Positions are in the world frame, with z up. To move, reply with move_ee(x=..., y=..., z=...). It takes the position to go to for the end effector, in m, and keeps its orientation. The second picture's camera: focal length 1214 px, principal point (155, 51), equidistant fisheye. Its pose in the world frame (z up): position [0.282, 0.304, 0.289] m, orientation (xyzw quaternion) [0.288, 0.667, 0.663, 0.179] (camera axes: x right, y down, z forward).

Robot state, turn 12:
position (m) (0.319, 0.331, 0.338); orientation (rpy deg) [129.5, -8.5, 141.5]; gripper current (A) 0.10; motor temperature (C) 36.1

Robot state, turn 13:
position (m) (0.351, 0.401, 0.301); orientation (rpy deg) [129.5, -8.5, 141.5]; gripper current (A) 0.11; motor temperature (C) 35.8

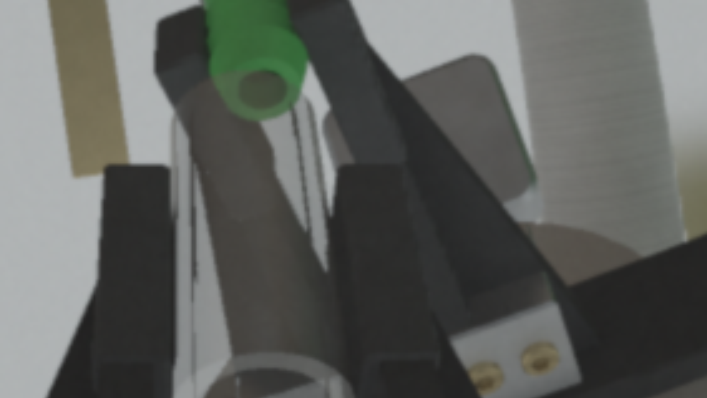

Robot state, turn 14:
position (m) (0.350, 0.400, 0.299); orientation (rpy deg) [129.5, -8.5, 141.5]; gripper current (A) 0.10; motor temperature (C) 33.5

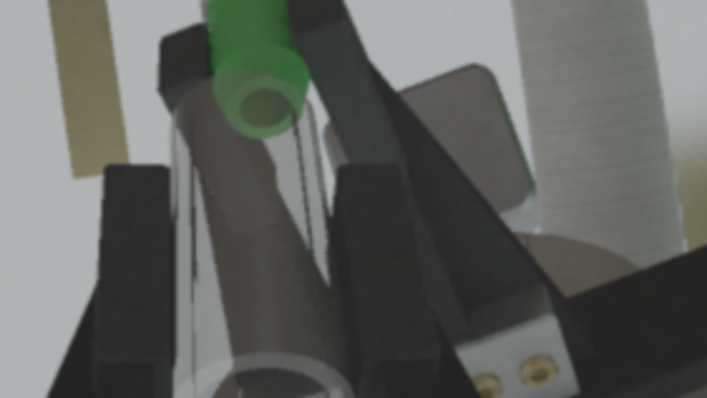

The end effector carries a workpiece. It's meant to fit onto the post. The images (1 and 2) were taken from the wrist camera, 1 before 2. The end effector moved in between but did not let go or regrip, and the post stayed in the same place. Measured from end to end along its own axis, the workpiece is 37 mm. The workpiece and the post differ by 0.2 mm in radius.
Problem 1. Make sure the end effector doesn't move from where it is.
move_ee(x=0.350, y=0.400, z=0.299)
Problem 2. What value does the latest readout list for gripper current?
0.10 A
